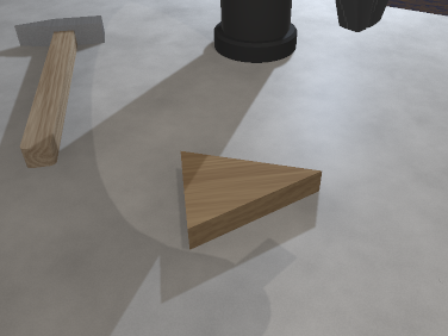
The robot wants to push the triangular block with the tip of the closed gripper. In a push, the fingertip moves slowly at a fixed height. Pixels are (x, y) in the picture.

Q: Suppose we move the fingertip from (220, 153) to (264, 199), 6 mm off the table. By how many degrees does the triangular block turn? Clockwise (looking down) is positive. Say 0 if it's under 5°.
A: 22
